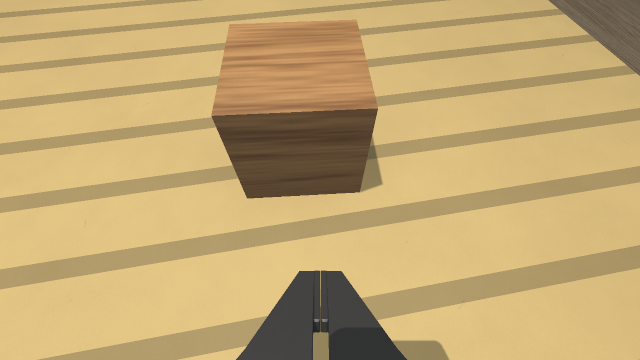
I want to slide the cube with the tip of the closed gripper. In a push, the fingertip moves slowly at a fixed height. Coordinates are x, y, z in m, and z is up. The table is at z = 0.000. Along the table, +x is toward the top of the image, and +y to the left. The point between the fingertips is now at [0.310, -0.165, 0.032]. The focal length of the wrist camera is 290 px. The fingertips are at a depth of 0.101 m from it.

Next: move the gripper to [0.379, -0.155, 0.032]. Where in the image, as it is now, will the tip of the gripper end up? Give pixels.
[299, 127]

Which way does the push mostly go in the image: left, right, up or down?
up

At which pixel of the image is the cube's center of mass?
[298, 113]

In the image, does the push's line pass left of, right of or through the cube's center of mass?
Through it

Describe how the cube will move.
It slides along with almost no turn.
